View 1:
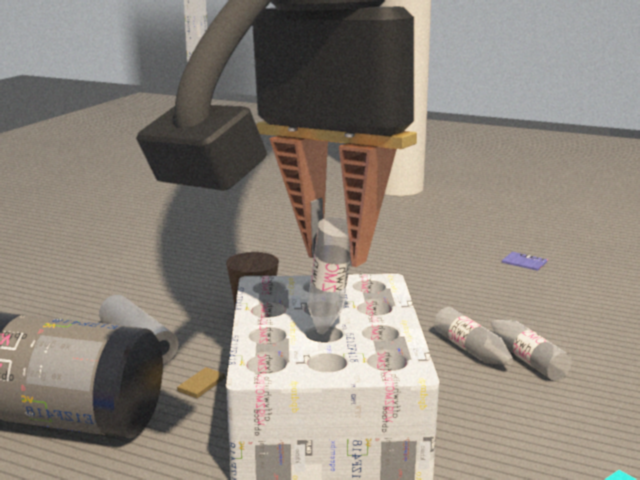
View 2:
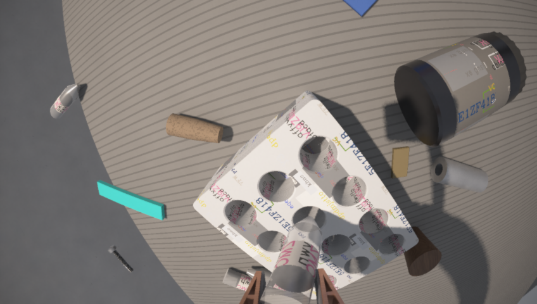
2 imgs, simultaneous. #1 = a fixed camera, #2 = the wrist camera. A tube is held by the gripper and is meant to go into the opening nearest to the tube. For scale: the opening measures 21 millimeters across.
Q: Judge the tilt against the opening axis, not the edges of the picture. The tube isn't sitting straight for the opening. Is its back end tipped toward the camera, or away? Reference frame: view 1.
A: Toward

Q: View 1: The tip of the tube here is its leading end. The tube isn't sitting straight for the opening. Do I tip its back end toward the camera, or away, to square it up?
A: Away

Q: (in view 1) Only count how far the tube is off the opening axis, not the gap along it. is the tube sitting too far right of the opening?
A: no

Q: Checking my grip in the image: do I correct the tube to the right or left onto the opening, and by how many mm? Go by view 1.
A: Right, 2 mm

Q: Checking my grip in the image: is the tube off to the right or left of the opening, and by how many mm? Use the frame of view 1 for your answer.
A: Left, 2 mm

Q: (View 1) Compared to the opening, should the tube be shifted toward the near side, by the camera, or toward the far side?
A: Toward the far side, 2 mm.

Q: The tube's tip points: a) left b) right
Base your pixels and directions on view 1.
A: a

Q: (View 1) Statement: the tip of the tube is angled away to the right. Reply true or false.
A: false
